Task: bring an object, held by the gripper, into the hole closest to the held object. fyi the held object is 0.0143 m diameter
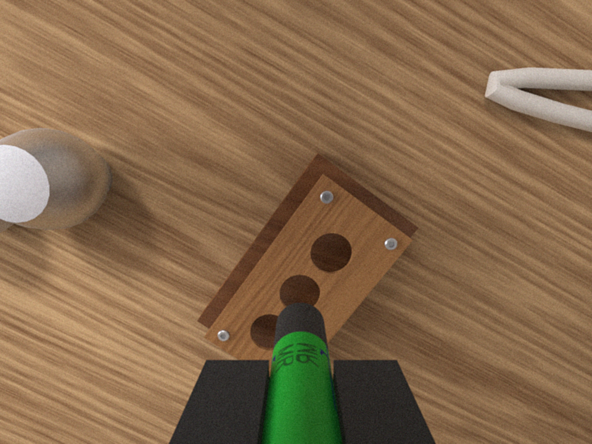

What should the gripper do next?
It's lined up and straight, so guide it straight in.
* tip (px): (300, 324)
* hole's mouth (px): (299, 294)
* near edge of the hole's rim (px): (299, 274)
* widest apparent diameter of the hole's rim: 41 px
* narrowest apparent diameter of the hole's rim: 38 px
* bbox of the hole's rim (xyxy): [279, 274, 320, 313]
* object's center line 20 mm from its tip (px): (300, 365)
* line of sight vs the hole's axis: 24°
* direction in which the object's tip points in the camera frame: [0.01, -0.21, 0.98]
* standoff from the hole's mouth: 21.6 mm
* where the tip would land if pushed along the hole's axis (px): (300, 294)
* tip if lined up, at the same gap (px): (299, 323)
